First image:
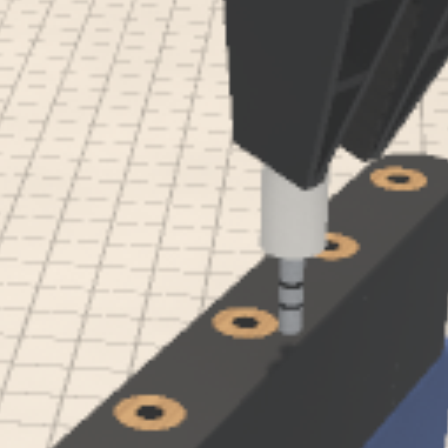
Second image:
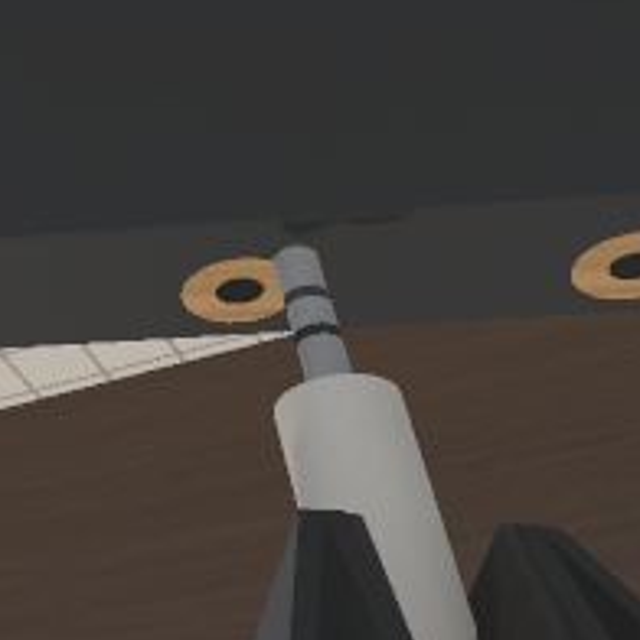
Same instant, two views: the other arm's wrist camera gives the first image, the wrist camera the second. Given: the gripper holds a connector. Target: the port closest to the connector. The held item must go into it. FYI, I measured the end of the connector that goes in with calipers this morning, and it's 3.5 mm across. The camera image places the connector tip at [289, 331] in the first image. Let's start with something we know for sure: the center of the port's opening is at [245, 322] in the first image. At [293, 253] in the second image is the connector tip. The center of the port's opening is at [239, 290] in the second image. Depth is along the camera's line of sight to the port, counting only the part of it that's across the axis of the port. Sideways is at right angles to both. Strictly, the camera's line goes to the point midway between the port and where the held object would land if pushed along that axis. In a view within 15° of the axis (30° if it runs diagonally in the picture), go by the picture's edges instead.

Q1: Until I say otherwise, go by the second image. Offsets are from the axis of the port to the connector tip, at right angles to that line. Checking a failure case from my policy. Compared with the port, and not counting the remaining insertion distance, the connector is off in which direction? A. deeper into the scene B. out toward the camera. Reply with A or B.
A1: B
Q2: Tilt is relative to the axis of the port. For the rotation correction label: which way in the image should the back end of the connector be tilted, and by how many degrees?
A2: Left, 2°
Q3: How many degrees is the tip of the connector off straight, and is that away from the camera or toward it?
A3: 2°, toward the camera
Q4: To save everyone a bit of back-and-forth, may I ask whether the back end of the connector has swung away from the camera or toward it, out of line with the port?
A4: Away
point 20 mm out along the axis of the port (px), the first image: [253, 199]
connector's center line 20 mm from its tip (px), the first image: [294, 205]
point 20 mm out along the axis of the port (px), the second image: [287, 501]
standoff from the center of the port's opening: 2.4 mm
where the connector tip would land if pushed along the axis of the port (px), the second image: [287, 230]
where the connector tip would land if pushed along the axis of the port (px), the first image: [288, 345]
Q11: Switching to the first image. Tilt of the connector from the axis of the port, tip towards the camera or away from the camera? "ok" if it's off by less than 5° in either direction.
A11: ok
